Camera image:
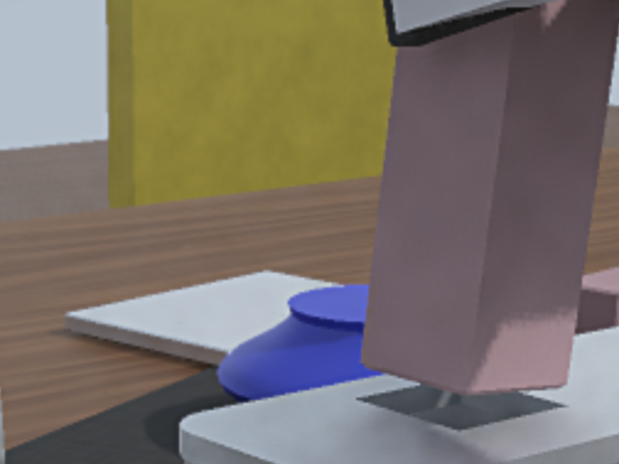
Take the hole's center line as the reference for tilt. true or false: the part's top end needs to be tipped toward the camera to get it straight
true
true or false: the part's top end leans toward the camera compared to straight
false
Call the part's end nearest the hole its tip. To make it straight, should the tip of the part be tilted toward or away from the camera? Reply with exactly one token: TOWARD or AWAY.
AWAY
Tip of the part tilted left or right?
Left
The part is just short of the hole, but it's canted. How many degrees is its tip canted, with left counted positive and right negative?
+5°
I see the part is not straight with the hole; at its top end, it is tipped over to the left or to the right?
It is tipped to the right.
